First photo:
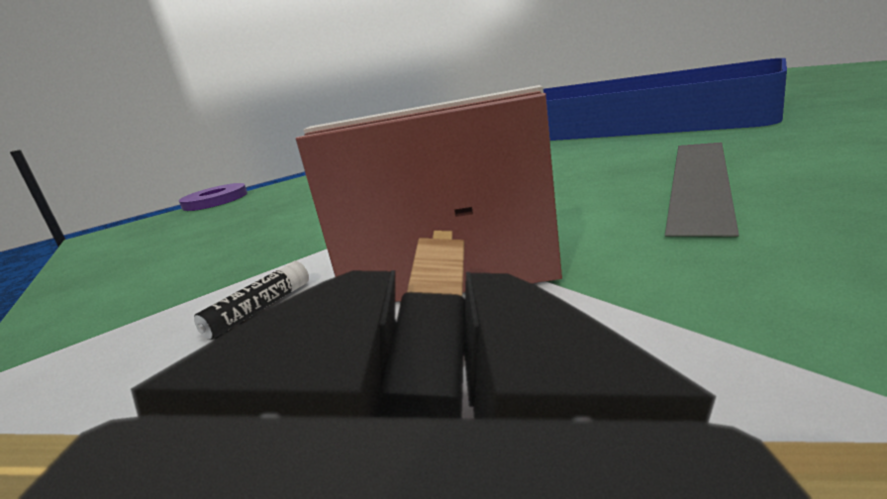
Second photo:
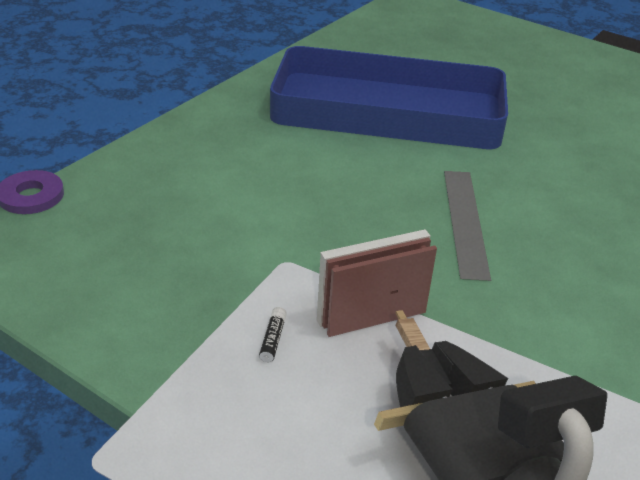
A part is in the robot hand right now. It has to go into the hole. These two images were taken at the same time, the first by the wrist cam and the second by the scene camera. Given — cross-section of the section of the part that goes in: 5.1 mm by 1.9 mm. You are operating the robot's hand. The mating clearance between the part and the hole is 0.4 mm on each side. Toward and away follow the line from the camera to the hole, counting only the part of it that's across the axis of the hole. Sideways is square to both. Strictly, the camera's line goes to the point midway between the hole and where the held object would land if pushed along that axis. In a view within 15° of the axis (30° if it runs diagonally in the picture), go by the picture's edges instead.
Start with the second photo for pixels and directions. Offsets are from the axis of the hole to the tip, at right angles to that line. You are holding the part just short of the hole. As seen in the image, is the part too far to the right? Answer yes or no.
No
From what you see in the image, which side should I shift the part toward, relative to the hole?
The right
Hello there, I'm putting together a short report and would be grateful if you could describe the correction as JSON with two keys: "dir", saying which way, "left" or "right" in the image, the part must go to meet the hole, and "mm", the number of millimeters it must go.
{"dir": "right", "mm": 4.8}
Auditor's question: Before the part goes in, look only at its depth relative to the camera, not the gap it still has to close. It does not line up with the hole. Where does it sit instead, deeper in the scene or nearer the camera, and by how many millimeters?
Nearer the camera, 3.3 mm
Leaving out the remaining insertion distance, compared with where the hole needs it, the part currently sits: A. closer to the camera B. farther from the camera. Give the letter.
A
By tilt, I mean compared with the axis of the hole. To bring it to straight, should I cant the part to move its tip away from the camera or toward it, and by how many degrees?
Tip away from the camera, 5°
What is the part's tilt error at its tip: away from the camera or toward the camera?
The tip is off by 5° toward the camera.
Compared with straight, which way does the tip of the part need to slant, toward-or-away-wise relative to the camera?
Away from the camera
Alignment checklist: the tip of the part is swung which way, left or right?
right
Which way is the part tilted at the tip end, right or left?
Right
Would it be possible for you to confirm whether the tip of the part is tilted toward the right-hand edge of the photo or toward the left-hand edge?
It is tilted toward the right-hand edge.
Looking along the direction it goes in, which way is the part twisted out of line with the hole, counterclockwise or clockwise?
It's twisted 12° clockwise out of line.
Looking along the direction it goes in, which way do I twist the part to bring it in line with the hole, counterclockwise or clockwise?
Twist it 12° counterclockwise.
